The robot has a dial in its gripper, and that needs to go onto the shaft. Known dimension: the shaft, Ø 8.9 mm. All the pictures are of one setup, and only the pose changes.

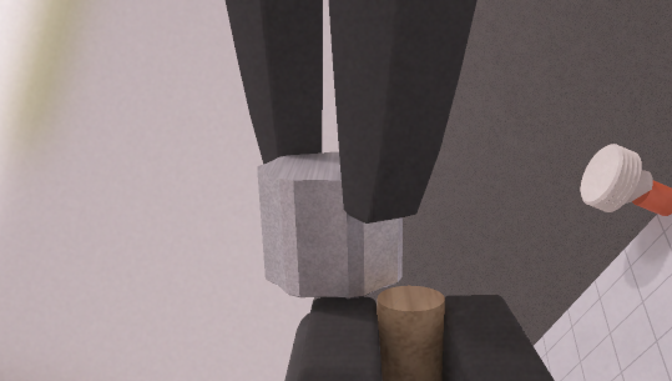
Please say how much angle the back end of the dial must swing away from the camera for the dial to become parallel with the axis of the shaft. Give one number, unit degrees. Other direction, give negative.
0
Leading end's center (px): [334, 274]
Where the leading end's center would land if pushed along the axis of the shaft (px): [334, 275]
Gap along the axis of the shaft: 0 mm

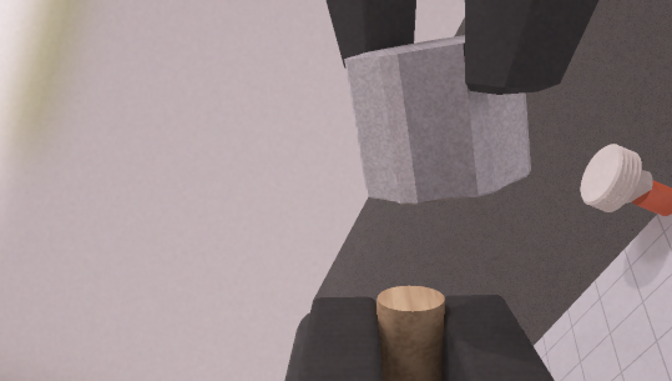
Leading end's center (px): [447, 181]
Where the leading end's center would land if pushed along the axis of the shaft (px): [443, 302]
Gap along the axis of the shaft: 16 mm

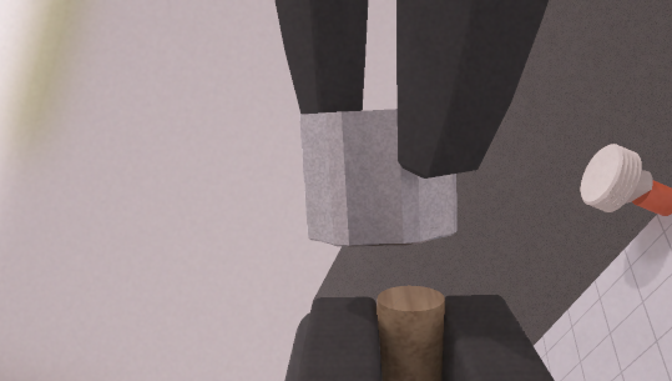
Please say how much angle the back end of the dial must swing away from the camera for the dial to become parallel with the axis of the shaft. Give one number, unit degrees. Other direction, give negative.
-8
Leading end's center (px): [382, 233]
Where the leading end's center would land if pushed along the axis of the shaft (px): [382, 288]
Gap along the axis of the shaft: 8 mm

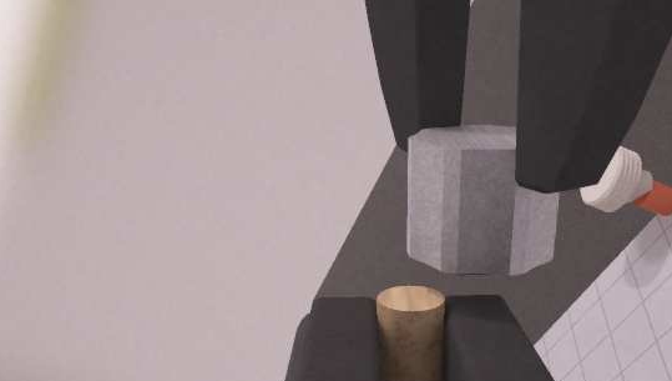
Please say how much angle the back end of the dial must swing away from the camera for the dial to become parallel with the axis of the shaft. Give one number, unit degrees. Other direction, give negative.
0
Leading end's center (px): [478, 252]
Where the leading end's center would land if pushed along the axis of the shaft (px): [477, 281]
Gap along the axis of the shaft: 4 mm

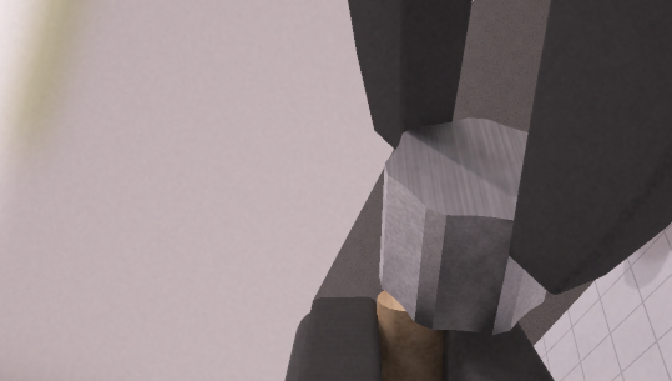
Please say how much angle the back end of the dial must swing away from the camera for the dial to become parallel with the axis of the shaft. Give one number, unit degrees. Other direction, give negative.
+20
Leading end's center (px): [461, 278]
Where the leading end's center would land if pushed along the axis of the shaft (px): [459, 319]
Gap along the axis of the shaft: 5 mm

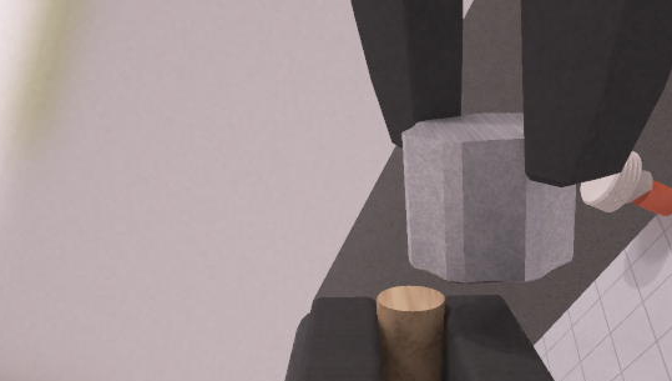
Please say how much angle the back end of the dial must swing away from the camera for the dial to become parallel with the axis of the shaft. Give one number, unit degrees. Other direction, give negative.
+1
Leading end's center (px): [489, 256]
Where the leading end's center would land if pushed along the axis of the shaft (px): [486, 308]
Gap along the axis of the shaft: 7 mm

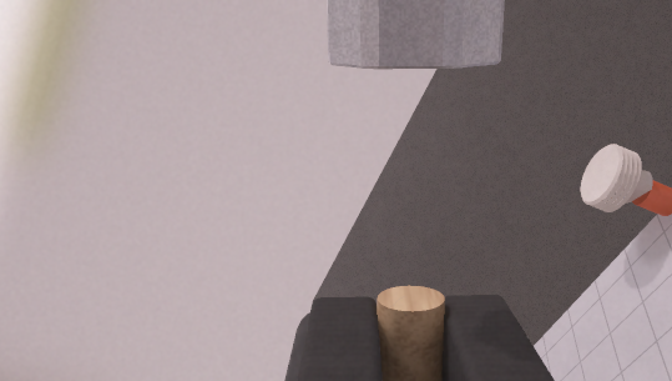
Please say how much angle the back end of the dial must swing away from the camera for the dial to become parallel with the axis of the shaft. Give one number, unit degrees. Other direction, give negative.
0
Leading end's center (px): [413, 63]
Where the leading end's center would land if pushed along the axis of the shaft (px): [410, 297]
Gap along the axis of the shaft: 29 mm

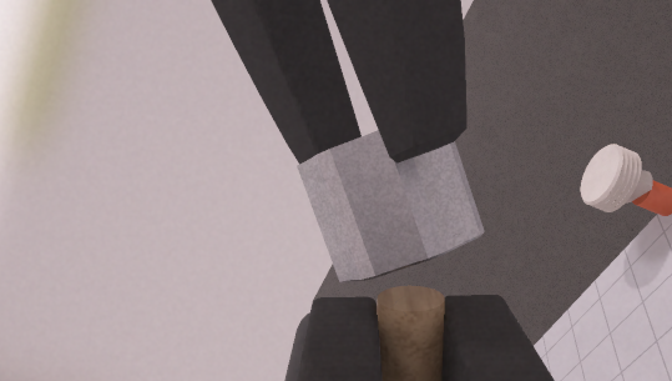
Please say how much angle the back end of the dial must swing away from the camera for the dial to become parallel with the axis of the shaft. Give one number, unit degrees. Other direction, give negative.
-12
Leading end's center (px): [411, 257]
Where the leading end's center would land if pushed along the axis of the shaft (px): [411, 297]
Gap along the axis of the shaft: 6 mm
